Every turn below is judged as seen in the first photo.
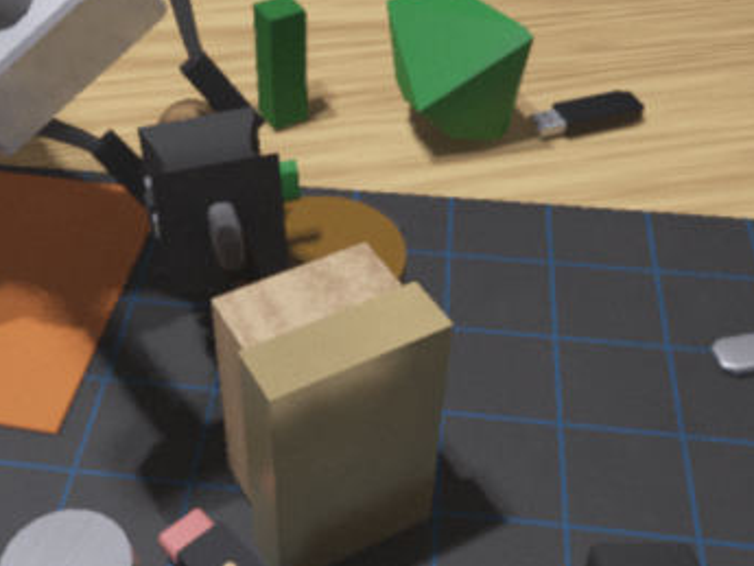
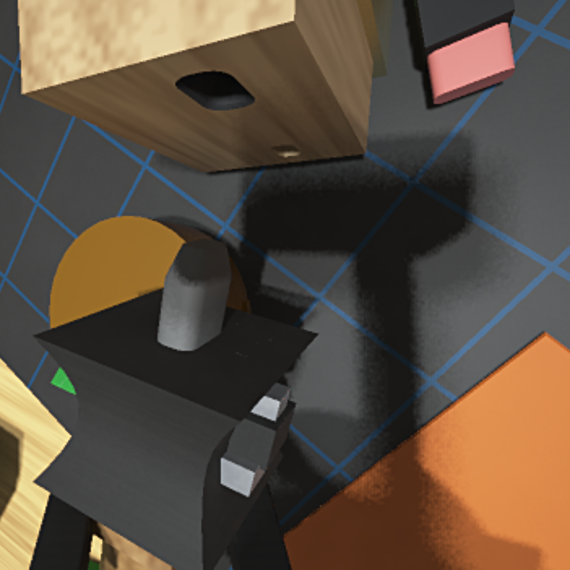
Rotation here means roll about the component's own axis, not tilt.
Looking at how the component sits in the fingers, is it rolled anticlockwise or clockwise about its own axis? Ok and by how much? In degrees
clockwise, 32°

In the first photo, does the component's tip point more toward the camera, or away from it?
toward
